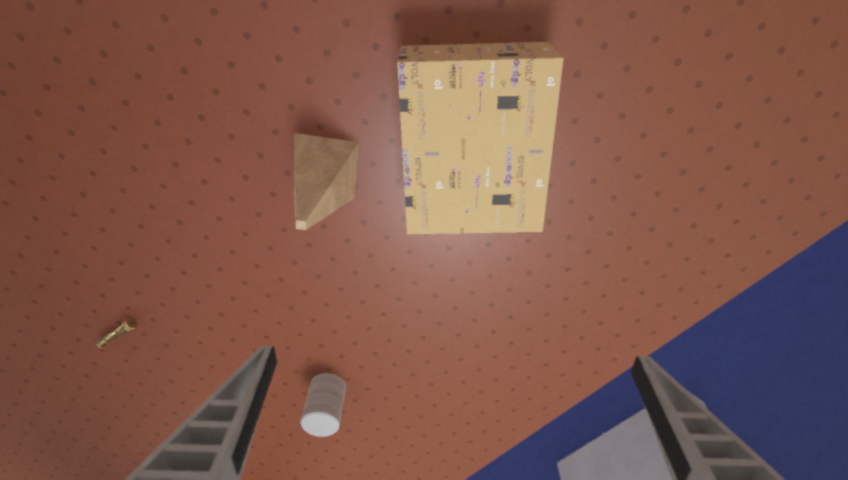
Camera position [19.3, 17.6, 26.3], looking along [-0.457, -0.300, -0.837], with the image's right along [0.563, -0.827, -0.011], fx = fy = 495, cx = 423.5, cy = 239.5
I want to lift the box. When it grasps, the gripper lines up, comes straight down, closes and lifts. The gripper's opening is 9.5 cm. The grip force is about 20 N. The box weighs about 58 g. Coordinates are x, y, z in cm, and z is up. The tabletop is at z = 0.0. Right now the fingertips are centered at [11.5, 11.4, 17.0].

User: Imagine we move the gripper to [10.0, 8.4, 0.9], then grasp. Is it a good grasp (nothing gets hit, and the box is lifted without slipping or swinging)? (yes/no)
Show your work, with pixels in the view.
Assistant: Open fingertips: [387, 181] and [553, 186]
Their height above the table: 0.9 cm
Way in: clear.
The fingers overlap it by 2.5 cm from their tips.
Width at the pads: 7.3 cm
Once gripped, the pads press on it head-on.
Weight: about 58 g
Center of mass: [474, 142], 2.9 cm horizontally from the middle of where it's gripped
The pads can hold that.
Answer: yes
